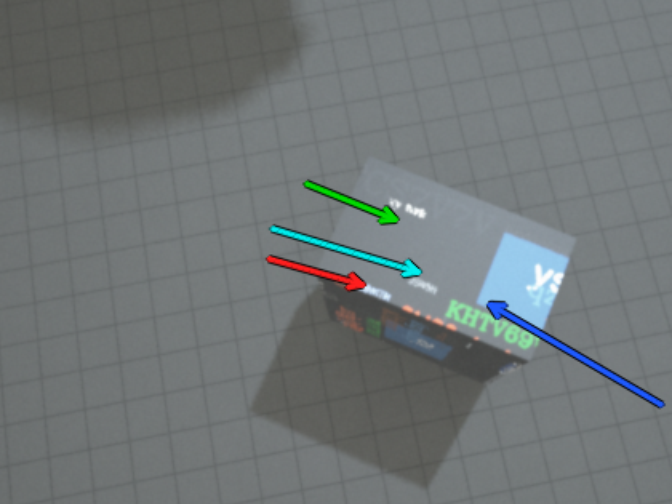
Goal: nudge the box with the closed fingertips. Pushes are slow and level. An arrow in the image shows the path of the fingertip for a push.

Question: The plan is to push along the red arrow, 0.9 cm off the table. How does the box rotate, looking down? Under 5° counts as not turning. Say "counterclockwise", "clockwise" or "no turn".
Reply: no turn
